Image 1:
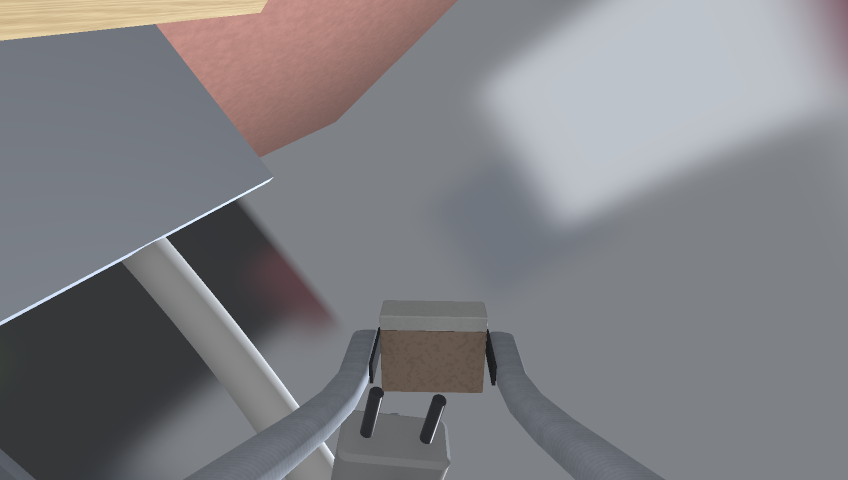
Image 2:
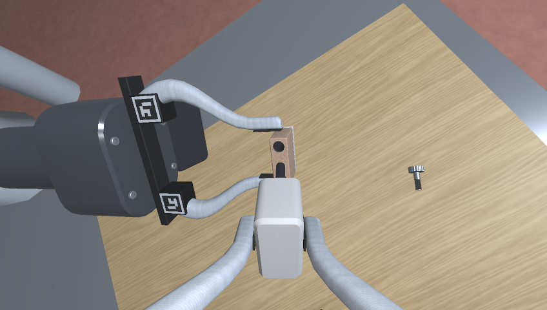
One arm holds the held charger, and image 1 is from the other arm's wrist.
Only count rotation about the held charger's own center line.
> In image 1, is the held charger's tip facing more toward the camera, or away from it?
toward
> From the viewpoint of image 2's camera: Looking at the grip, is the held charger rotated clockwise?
no
